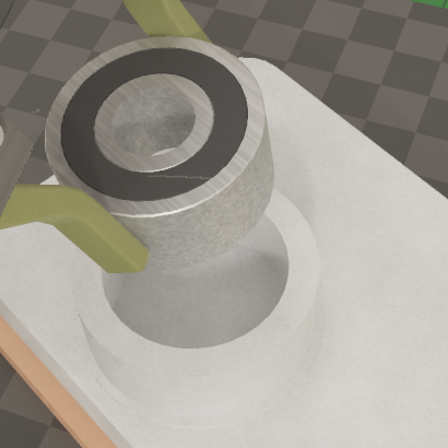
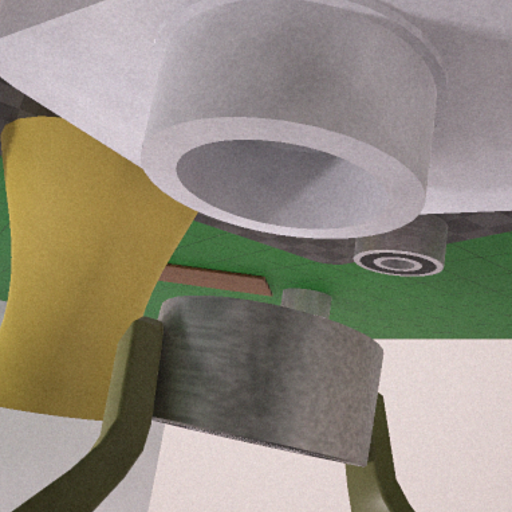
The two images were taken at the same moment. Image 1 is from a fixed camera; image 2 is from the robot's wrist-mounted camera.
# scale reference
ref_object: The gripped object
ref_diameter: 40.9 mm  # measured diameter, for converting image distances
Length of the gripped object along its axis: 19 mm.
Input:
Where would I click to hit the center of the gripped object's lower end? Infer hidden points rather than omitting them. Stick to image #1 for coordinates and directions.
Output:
[172, 179]

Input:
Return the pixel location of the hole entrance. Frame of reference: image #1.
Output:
[194, 265]

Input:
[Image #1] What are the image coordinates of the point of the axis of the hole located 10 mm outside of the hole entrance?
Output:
[191, 240]

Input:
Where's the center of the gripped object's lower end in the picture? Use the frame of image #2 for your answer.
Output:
[271, 334]

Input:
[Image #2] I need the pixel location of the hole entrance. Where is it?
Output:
[281, 192]

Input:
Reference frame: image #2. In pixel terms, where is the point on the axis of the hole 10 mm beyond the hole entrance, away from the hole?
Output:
[273, 240]

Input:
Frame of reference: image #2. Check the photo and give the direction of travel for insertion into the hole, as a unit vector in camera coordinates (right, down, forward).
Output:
[0.16, -0.97, 0.19]

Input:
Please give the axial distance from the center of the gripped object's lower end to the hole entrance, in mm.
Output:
28.2 mm

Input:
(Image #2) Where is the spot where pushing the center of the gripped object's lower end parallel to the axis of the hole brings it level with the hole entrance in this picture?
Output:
[294, 190]

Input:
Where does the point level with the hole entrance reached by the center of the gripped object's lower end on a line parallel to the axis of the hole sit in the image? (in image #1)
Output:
[183, 257]

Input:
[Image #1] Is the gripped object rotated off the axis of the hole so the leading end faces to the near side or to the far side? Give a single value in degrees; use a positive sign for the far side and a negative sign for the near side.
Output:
3

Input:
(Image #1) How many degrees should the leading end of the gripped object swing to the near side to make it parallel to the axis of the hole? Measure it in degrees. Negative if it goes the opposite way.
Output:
3

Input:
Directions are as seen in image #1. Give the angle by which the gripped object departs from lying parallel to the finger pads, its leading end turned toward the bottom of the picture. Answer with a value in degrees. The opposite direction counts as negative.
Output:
0

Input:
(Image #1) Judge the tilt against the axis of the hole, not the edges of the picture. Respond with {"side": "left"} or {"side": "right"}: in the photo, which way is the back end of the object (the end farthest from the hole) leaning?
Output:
{"side": "left"}

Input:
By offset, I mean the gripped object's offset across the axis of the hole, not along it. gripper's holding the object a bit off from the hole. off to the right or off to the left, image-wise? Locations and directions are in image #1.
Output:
to the left

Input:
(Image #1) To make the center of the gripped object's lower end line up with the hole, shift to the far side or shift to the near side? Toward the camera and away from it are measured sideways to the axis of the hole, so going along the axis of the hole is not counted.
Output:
near side

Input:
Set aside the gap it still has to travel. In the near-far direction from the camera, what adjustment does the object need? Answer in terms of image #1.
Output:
Move it nearer the camera.

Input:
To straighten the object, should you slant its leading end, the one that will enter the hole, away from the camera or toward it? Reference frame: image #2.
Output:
toward

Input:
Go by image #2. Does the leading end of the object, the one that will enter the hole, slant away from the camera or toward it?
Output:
away
